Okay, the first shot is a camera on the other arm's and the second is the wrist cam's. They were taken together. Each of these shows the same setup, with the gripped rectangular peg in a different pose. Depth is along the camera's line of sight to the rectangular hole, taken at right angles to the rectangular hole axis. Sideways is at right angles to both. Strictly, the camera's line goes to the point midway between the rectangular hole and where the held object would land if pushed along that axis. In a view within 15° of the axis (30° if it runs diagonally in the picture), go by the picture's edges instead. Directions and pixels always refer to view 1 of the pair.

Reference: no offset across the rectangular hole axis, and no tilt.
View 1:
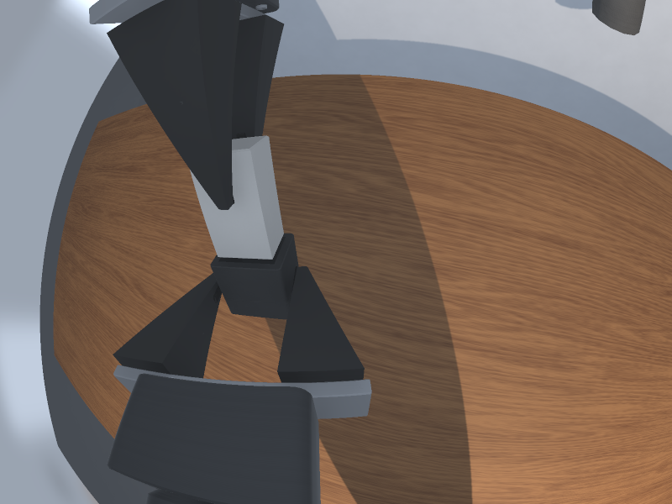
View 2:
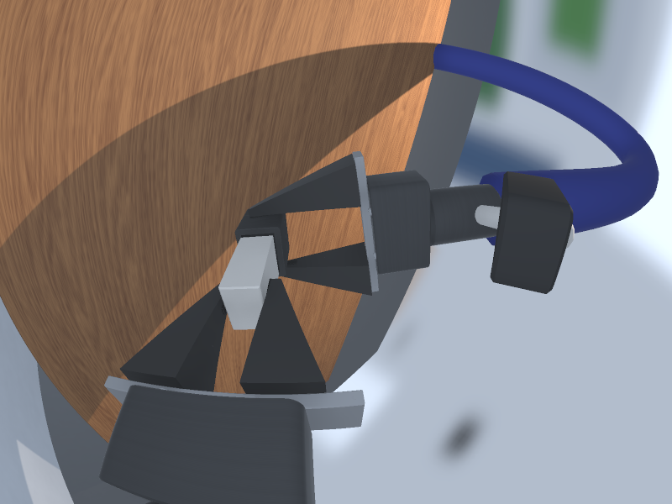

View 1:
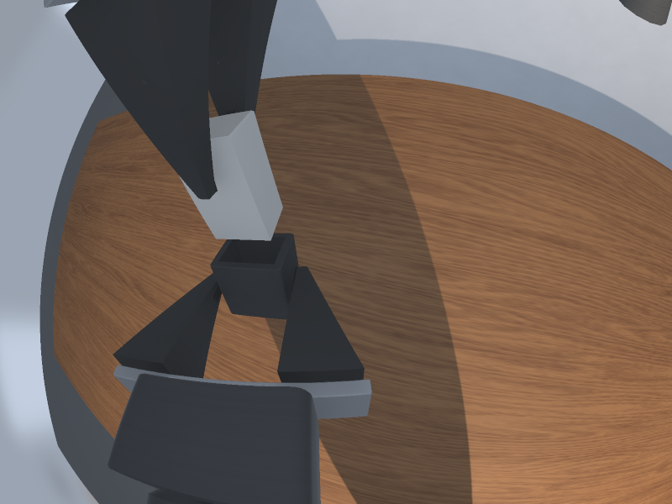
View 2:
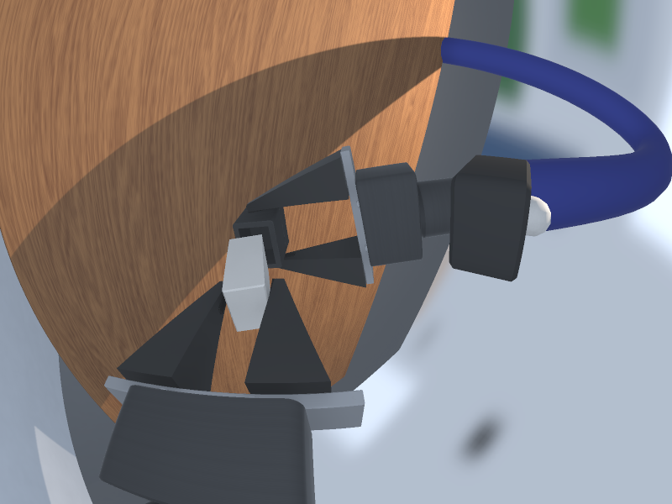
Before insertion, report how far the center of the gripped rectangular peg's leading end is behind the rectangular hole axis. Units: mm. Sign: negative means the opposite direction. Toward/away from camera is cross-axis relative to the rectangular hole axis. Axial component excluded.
+0.7
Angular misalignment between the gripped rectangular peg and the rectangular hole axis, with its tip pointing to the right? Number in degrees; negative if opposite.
+9
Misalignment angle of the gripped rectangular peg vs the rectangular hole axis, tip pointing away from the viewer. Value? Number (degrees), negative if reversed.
+12
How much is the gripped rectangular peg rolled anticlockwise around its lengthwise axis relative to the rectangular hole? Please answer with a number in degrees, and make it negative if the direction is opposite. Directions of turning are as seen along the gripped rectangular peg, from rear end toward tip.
-3
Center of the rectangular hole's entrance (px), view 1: [252, 248]
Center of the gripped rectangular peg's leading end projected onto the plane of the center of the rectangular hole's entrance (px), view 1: [255, 247]
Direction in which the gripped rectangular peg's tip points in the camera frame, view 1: [0.09, 0.61, 0.79]

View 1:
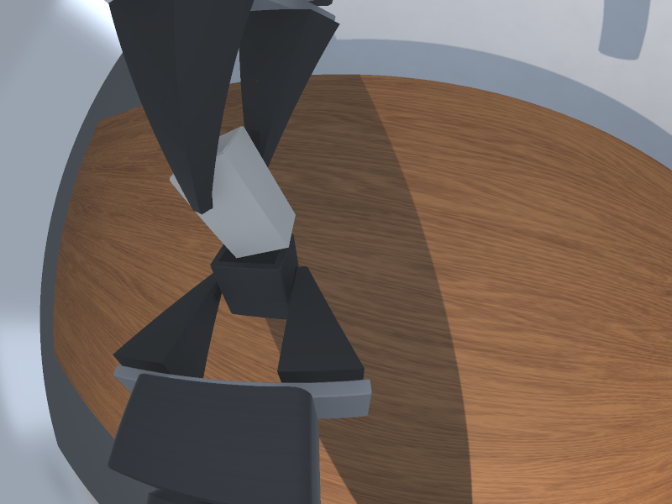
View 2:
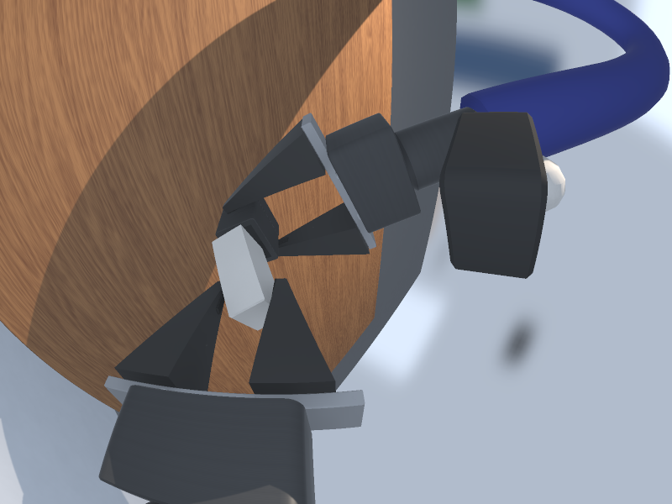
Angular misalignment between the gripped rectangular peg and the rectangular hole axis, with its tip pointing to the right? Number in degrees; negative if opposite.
+20
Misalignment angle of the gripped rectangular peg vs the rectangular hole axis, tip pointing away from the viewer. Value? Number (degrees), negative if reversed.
+5
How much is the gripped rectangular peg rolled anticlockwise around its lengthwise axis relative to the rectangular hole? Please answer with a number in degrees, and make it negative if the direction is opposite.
+1
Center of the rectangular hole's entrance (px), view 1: [252, 248]
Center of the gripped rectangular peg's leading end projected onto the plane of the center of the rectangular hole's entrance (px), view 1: [268, 247]
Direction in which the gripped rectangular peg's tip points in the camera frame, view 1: [0.32, 0.61, 0.73]

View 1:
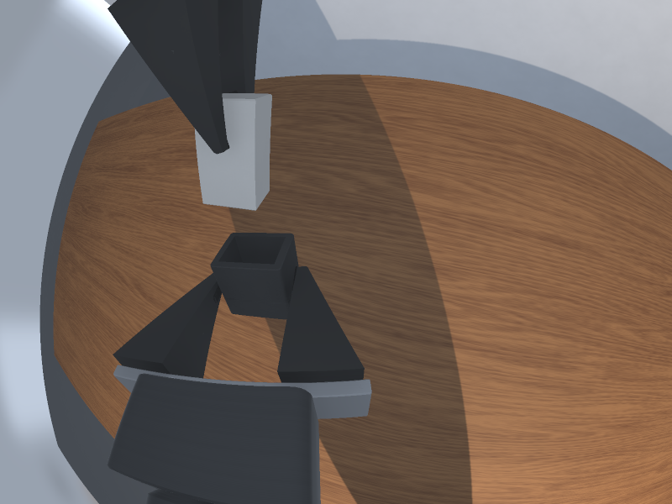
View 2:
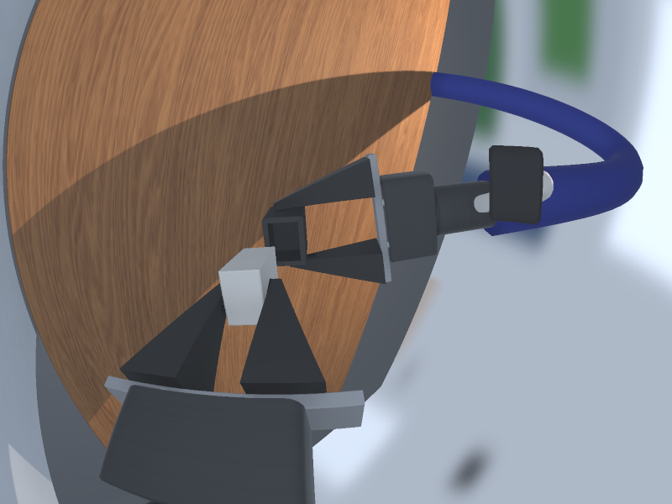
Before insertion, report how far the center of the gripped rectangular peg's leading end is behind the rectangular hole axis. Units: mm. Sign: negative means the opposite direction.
+17.9
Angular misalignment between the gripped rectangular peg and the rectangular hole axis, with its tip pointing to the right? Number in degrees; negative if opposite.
-8
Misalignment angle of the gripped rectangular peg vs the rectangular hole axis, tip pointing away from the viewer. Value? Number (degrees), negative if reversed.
+5
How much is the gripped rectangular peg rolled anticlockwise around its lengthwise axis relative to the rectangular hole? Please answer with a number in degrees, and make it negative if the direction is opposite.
0
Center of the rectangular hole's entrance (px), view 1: [252, 248]
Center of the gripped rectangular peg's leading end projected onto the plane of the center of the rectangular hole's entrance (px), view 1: [245, 232]
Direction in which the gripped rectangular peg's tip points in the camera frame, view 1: [-0.13, 0.77, 0.63]

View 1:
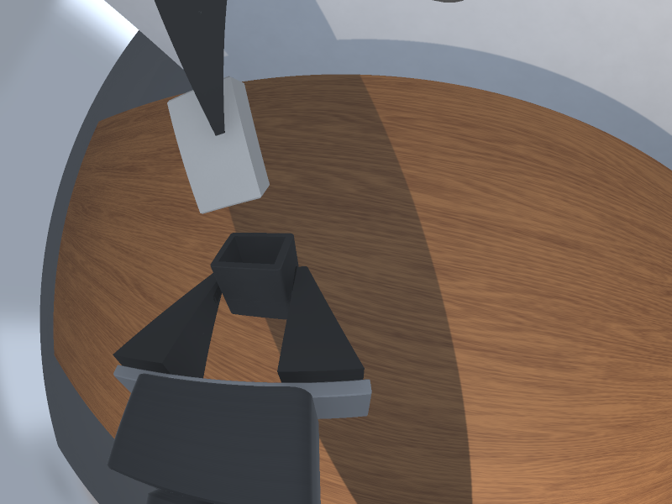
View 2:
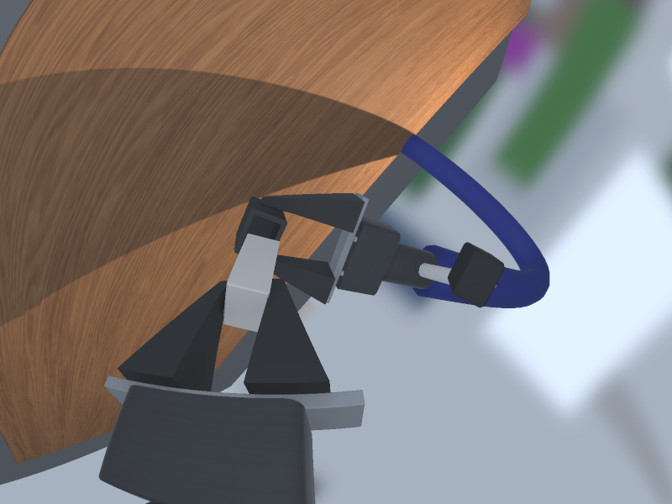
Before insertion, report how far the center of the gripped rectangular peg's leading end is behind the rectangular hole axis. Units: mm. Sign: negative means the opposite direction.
+1.5
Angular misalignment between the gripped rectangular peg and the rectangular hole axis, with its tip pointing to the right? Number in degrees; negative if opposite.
+4
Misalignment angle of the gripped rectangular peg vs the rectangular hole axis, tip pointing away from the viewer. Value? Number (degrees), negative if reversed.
-12
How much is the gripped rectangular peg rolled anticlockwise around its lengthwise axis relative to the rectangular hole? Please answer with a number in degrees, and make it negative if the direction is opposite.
+11
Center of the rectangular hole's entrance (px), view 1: [252, 248]
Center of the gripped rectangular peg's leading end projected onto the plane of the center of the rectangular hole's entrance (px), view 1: [249, 248]
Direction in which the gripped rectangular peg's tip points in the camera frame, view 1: [0.19, 0.86, 0.47]
